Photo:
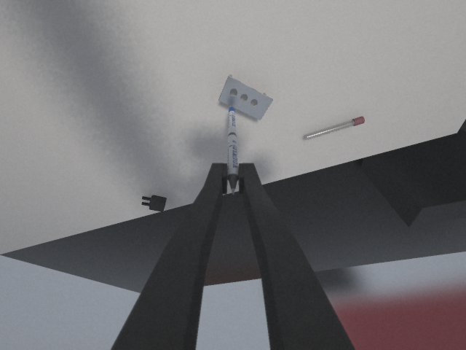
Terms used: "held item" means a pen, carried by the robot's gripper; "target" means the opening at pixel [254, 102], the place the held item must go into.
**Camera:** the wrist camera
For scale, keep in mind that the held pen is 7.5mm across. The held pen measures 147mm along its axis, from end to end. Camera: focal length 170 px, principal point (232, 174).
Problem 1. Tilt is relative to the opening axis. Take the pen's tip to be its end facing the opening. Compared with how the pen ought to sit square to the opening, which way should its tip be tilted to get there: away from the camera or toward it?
Toward it

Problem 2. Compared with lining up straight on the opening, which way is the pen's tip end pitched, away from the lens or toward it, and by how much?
Away from the lens, 6.0°

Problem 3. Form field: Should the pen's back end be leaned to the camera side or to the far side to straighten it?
The back end should be leaned 6.0° to the far side.

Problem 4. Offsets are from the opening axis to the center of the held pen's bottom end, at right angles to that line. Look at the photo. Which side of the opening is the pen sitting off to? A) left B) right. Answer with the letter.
A

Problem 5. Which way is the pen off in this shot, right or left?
It's off to the left.
